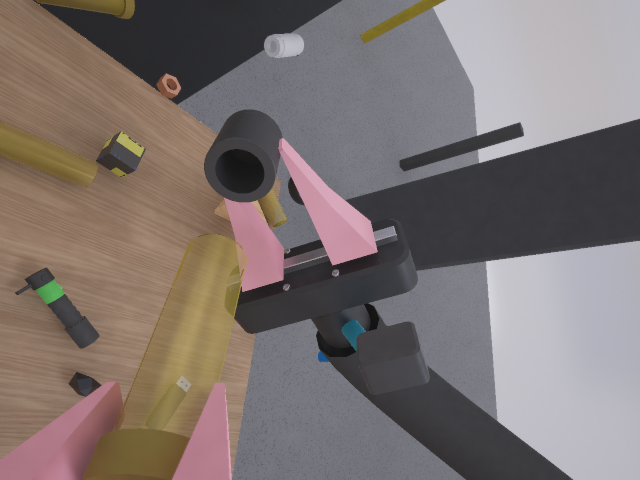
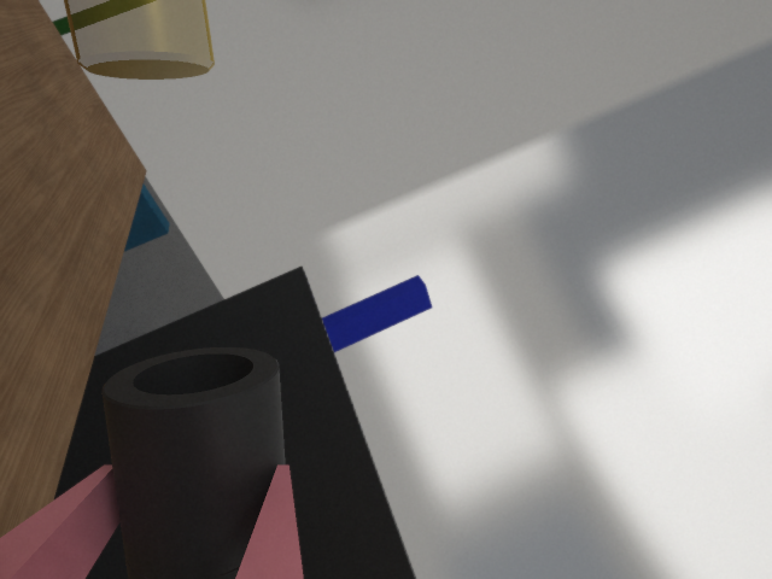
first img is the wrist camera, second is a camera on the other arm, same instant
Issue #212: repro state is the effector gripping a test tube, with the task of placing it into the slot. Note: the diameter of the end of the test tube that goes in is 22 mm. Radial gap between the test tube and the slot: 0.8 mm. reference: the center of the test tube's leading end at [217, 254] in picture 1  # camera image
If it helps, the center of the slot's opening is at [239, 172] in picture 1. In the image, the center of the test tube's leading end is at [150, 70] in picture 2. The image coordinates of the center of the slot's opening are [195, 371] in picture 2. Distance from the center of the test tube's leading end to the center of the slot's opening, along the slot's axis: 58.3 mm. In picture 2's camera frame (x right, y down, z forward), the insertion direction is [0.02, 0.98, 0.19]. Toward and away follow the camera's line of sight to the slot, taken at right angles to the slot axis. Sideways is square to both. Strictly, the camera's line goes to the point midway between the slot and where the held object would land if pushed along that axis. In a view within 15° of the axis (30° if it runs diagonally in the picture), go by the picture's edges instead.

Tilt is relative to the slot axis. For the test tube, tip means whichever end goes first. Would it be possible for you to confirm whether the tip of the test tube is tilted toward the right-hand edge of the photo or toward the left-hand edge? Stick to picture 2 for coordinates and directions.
It is tilted toward the right-hand edge.
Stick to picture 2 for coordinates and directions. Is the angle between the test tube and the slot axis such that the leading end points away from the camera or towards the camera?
Away
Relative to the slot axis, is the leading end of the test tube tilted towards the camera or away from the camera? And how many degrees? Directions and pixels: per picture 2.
3 degrees away
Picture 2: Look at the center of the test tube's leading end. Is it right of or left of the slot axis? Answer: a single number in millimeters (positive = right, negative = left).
-2
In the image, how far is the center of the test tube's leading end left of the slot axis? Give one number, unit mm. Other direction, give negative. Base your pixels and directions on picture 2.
2
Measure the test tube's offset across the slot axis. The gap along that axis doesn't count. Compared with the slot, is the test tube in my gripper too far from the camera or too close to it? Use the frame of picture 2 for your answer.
It's too close to the camera.
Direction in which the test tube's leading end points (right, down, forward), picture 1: [0.02, -0.66, 0.75]
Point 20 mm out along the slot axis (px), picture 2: [186, 278]
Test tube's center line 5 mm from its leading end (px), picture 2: [145, 39]
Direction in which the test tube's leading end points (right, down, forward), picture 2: [0.06, 0.96, 0.27]
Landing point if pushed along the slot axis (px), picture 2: [183, 380]
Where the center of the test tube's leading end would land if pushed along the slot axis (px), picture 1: [243, 181]
